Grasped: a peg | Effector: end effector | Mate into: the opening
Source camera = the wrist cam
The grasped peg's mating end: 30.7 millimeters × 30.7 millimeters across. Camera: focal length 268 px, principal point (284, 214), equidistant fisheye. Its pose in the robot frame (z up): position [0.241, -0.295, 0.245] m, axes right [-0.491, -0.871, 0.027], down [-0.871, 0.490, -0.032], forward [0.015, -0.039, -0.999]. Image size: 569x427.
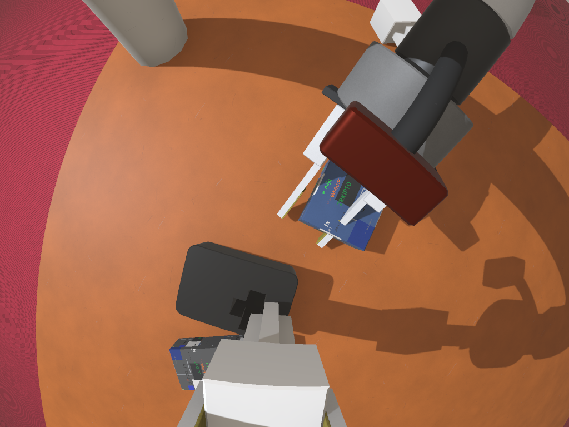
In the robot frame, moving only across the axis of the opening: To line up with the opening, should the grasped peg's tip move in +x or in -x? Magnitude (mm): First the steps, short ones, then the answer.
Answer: Move right ≈ -15.2 mm, along [-0.63, -0.77, 0.00]
Move away from the camera ≈ -1.8 mm, along [-0.77, 0.63, 0.00]
x: -15.2 × -0.63 + -1.8 × -0.77 = 11.0 mm
Answer: +x, 11.0 mm

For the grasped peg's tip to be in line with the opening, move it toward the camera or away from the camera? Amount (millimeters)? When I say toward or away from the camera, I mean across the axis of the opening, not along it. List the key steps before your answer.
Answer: Tip at (270, 321), opening at (252, 312)
Gap along the axis ≈ 8.1 mm
Pushed straight in, it lands at (270, 317)
Its miss has a component of 2.1 px away from the camera
Scale that way ≈ 1.15 px/mm
Offset = 2.1 / 1.15 = 1.8 mm
Answer: Toward, 1.8 mm

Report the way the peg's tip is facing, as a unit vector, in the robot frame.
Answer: [0.00, 0.00, -1.00]

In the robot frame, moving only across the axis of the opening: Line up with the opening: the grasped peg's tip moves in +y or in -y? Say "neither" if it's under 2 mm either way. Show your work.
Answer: Move right ≈ -15.2 mm, along [-0.63, -0.77, 0.00]
Move away from the camera ≈ -1.8 mm, along [-0.77, 0.63, 0.00]
y: -15.2 × -0.77 + -1.8 × 0.63 = 10.6 mm
Answer: +y

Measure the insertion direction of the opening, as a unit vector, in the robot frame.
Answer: [0.00, 0.00, -1.00]

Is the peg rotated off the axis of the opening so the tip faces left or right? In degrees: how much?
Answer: 0 deg

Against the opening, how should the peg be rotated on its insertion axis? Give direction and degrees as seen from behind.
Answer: Clockwise 12°
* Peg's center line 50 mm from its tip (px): (268, 350)
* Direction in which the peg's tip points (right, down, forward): [-0.03, 0.03, 1.00]
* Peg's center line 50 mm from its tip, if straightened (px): (268, 350)
